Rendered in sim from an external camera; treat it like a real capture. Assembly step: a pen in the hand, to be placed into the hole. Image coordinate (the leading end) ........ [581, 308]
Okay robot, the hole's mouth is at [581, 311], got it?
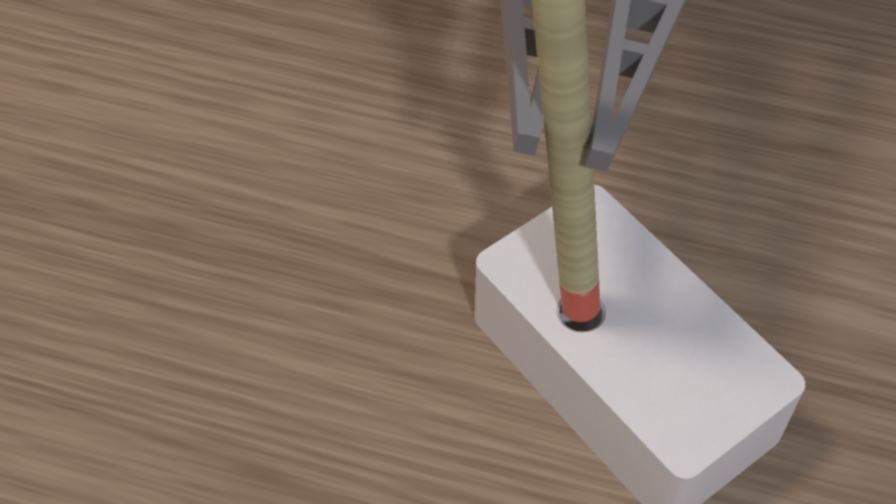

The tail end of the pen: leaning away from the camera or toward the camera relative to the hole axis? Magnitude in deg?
0°
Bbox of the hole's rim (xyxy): [559, 293, 602, 330]
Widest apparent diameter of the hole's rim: 44 px
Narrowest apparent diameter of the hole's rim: 37 px
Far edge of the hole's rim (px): [584, 293]
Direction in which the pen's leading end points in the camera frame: [0.13, 0.59, 0.80]
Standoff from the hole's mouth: 0.6 mm
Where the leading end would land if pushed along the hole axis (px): [580, 309]
